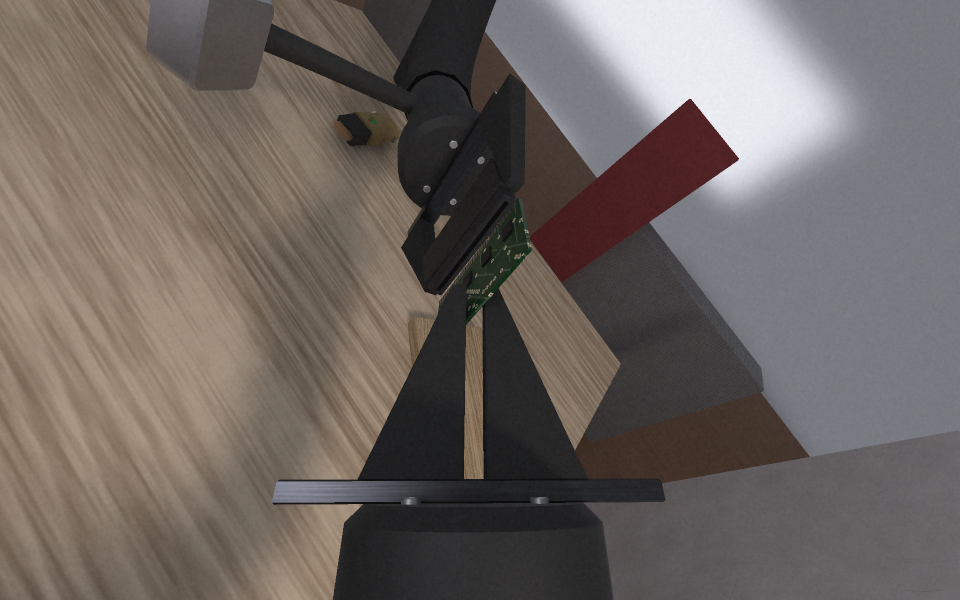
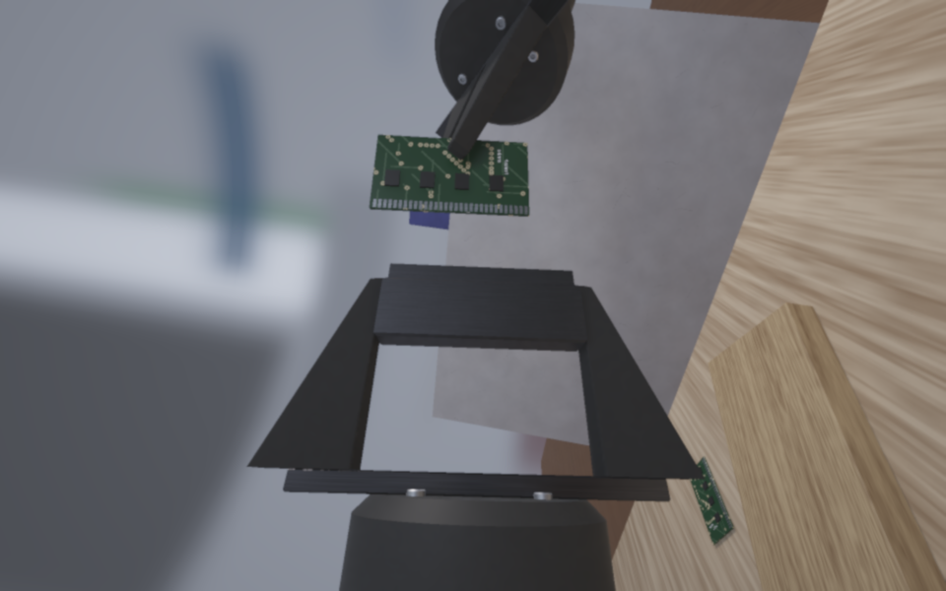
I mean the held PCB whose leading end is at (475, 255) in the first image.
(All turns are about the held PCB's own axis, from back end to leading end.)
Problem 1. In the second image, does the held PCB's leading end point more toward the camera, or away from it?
Toward

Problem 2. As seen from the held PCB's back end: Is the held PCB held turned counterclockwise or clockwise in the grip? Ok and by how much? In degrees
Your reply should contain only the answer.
Clockwise, 29°

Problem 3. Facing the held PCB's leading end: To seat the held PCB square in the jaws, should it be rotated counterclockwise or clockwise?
Clockwise
